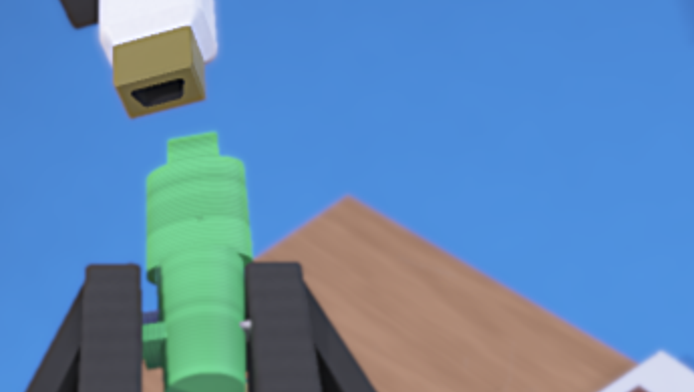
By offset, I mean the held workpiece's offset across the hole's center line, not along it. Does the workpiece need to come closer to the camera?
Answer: Yes.
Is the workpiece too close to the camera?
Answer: No.
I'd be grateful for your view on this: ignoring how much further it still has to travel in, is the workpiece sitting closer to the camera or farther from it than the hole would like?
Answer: farther
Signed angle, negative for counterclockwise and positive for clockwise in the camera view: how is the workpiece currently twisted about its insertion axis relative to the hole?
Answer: 7°
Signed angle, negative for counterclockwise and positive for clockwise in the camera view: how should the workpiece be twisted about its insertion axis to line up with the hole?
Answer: -7°
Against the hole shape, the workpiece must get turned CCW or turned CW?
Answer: CCW
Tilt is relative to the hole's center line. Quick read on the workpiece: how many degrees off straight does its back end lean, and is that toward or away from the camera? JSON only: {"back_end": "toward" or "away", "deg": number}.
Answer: {"back_end": "toward", "deg": 9}
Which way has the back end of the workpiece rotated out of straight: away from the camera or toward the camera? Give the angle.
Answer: Toward the camera, 9°
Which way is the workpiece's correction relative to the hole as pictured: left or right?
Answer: Left
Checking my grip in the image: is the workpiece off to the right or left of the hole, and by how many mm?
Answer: Right, 3.4 mm
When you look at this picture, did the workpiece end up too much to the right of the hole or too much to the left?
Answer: right
